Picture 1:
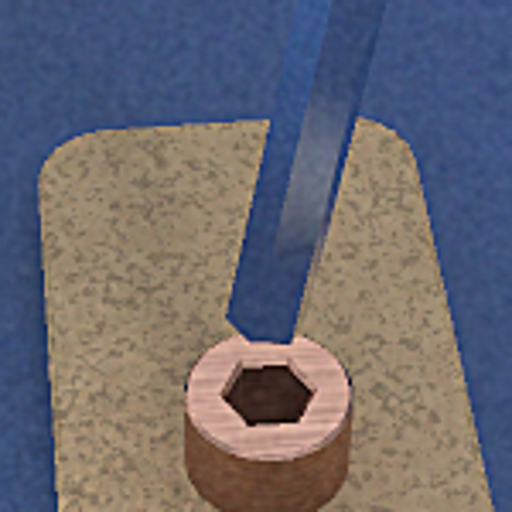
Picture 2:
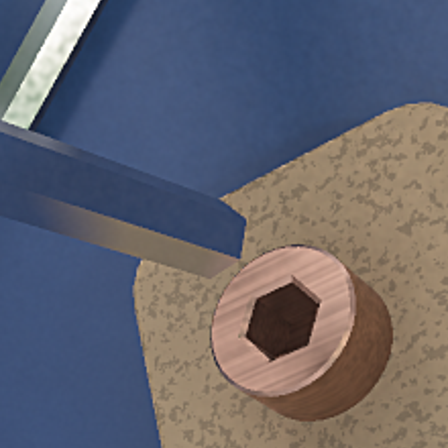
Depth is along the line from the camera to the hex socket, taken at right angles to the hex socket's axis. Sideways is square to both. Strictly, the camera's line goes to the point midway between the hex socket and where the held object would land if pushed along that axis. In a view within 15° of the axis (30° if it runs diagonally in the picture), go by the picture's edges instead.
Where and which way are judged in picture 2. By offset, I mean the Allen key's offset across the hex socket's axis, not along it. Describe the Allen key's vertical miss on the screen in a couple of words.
Too far up
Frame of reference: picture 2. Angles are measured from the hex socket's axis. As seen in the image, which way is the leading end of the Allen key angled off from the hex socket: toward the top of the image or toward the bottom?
top
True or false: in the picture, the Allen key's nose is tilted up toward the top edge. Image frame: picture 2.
True
